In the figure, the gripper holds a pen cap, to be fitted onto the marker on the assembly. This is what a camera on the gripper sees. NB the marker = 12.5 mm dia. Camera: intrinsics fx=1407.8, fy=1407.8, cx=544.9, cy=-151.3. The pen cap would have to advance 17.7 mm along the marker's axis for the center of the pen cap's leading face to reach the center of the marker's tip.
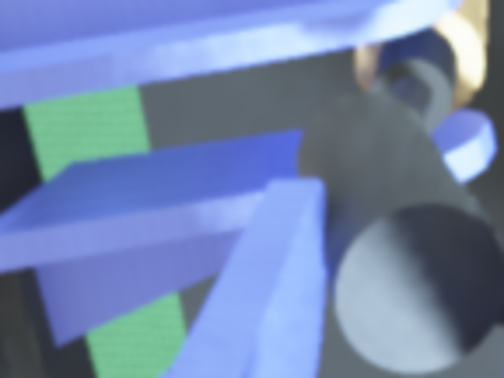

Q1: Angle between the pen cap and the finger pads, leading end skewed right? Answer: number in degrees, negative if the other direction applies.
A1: -14
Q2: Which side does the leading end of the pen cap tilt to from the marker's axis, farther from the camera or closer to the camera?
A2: Farther
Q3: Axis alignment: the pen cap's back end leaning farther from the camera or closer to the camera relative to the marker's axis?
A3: Closer
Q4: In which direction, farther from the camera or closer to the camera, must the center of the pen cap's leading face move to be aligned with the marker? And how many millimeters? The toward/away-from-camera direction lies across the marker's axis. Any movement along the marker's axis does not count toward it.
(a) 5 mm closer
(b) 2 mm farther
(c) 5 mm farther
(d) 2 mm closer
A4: b
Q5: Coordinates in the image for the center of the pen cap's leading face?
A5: [363, 157]
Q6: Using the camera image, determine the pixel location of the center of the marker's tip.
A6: [406, 123]
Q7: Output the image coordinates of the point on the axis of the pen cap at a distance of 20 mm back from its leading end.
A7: [389, 214]
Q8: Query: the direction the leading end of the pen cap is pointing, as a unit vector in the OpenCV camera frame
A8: [-0.26, -0.09, 0.96]
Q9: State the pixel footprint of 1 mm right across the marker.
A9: 7.5
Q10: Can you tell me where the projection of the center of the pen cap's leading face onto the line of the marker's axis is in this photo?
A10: [395, 177]
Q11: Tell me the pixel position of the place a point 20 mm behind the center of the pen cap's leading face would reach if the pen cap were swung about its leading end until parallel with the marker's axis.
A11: [344, 229]
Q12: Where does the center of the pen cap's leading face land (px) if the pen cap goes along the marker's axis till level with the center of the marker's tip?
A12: [377, 105]
